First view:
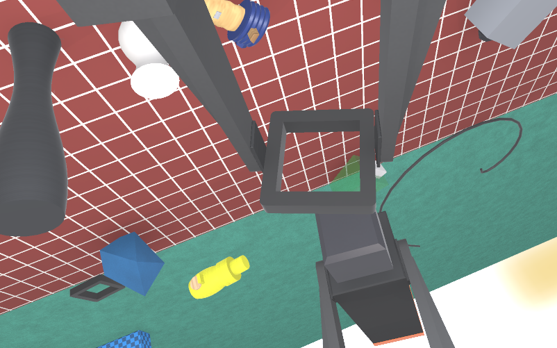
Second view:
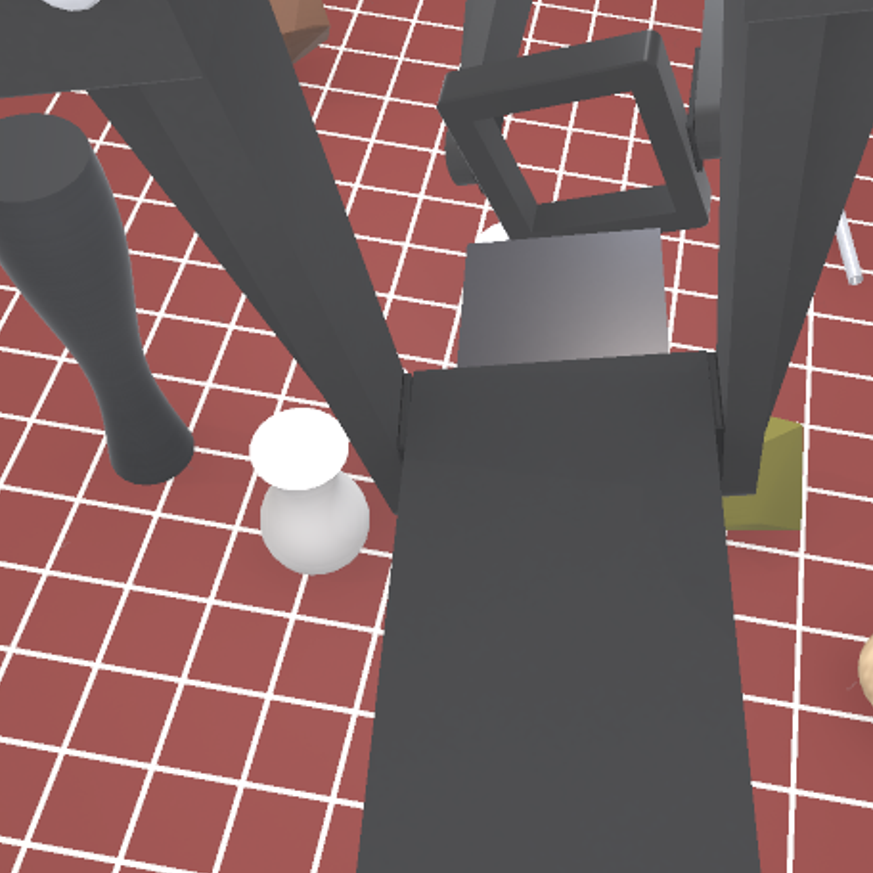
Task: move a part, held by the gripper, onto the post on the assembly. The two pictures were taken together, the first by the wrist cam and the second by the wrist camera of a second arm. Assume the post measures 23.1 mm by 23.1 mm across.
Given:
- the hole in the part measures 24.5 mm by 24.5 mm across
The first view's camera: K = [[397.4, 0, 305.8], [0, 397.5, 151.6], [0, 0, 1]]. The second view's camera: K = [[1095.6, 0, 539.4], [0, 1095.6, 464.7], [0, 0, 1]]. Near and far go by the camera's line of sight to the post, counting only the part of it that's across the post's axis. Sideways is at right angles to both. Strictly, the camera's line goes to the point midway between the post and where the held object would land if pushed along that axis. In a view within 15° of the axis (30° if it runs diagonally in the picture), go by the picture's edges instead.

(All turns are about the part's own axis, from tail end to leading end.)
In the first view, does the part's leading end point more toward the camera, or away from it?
away

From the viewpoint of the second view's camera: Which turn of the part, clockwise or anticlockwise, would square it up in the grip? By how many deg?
4 degrees clockwise

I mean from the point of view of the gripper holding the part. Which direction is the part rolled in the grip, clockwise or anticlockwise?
clockwise
